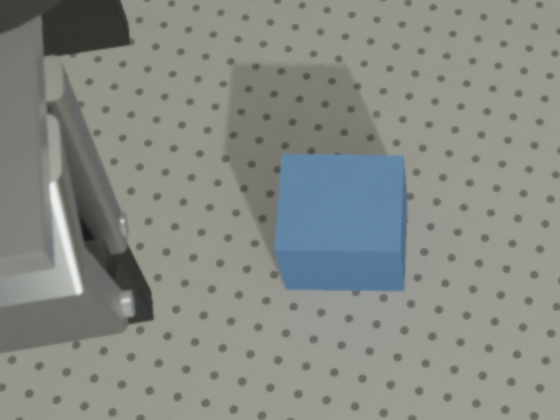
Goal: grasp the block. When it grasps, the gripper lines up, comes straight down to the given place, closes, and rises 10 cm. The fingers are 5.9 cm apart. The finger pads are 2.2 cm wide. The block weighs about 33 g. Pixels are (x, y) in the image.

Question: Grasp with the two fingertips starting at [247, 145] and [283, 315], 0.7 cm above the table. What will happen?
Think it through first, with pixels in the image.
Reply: Way in: clear.
The fingers overlap it by 2.5 cm from their tips.
They meet a corner or a slope.
That's too steep for friction to hold.
Answer: It slips out as the fingers close.
